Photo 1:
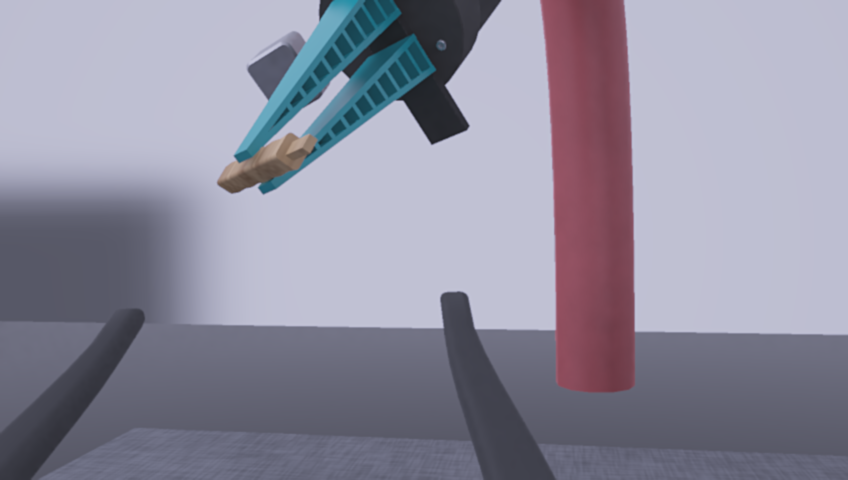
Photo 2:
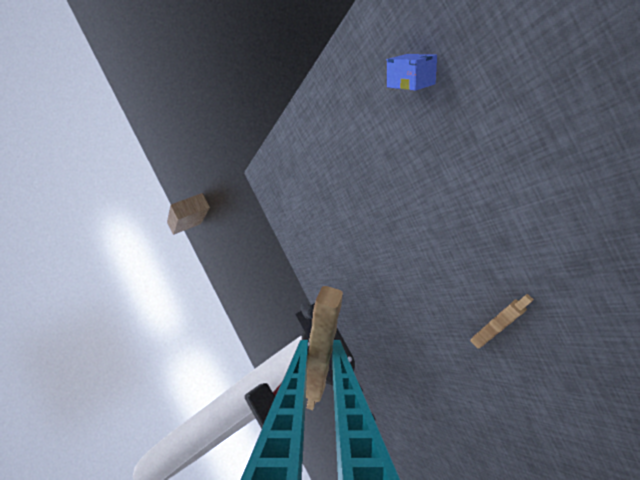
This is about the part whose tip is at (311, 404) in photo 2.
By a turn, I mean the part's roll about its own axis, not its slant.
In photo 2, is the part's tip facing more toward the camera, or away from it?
away
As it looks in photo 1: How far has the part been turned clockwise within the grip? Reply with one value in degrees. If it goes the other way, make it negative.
-18
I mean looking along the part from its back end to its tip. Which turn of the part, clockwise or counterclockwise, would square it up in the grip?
counterclockwise
